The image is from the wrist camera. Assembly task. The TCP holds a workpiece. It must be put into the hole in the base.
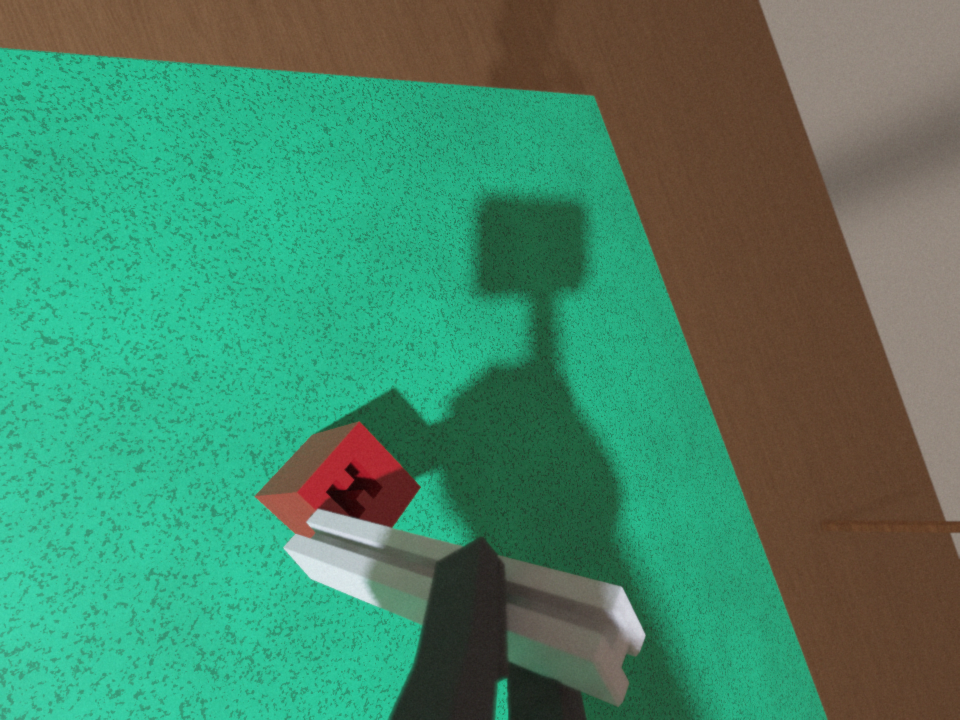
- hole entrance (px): [355, 489]
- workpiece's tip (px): [312, 543]
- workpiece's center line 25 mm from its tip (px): [365, 560]
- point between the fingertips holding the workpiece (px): [505, 603]
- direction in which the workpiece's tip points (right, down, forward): [-0.76, 0.04, 0.65]
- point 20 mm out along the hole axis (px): [387, 486]
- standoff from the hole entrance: 2.8 mm
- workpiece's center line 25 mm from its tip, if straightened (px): [352, 546]
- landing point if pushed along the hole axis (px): [309, 542]
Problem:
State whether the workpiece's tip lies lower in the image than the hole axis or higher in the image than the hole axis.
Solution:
lower
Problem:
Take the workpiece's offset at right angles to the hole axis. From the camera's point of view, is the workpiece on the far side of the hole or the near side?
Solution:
The near side
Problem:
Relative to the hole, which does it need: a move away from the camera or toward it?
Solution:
away
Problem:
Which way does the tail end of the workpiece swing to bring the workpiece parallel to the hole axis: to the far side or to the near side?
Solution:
near side
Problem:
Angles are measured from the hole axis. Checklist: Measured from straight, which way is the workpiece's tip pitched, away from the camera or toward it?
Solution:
The tip is pitched 10° toward the camera.
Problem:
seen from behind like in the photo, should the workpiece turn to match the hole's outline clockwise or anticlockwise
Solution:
anticlockwise
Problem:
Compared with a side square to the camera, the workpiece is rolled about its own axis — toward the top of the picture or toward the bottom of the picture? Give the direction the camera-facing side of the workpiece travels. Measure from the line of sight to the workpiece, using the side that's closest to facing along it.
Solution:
up
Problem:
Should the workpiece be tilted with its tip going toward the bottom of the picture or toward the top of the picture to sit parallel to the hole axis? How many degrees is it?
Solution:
9° down
